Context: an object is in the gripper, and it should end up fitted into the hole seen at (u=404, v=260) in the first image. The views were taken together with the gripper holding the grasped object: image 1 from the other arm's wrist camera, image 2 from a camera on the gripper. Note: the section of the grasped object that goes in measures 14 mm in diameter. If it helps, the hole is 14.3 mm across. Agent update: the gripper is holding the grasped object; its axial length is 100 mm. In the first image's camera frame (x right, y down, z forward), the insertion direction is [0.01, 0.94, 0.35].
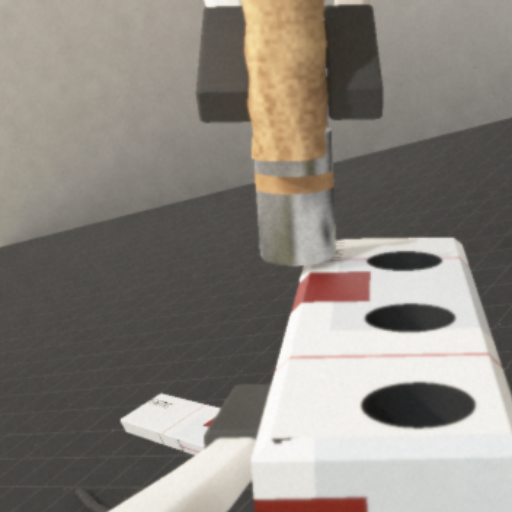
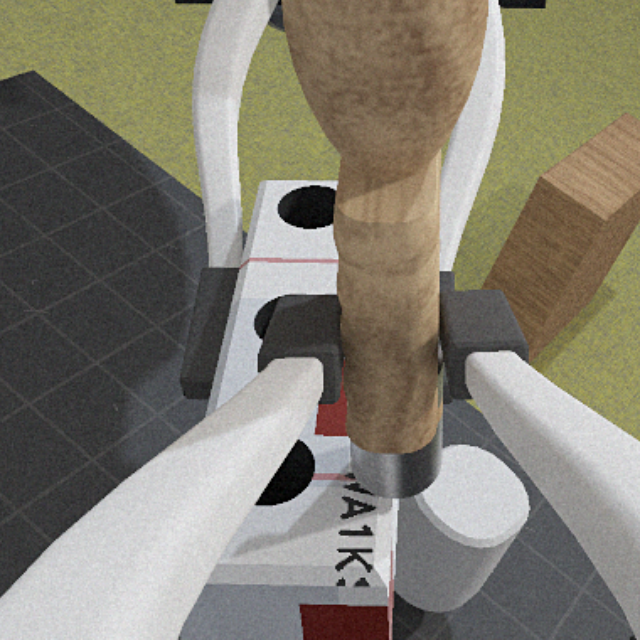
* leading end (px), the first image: (298, 256)
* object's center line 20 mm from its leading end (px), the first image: (293, 148)
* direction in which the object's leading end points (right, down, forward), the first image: [0.01, 0.94, 0.35]
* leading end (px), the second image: (396, 463)
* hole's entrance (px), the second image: (269, 468)
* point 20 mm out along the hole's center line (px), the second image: (257, 380)
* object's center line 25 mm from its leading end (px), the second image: (393, 349)
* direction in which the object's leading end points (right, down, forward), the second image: [0.00, 0.77, 0.64]
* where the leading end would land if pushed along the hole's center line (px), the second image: (396, 469)
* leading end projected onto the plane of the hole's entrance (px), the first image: (298, 262)
